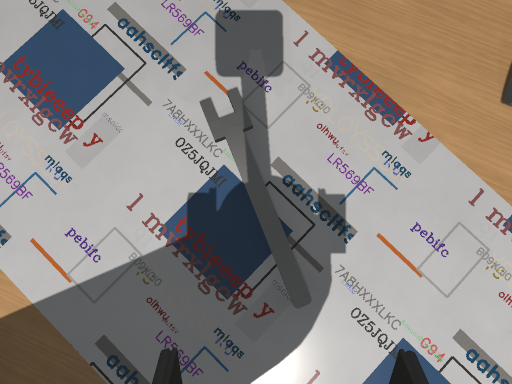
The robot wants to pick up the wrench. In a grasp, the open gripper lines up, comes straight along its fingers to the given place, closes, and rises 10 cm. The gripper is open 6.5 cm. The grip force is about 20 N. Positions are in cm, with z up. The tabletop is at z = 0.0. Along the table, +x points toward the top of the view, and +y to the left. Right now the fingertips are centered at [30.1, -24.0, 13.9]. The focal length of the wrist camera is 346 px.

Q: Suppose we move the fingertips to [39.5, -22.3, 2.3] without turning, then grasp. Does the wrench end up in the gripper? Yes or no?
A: No

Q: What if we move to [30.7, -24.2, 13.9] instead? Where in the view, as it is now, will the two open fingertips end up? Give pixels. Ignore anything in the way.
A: [189, 349] and [398, 351]

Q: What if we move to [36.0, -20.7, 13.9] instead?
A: [87, 180] and [285, 182]

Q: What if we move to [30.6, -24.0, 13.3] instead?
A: [184, 348] and [384, 350]

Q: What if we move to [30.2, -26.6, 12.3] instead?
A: [266, 349] and [449, 351]

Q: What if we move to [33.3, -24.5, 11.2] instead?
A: [212, 259] and [376, 260]

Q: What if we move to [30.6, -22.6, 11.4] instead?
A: [160, 331] and [331, 332]

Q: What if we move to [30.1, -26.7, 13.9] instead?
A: [269, 370] and [480, 372]
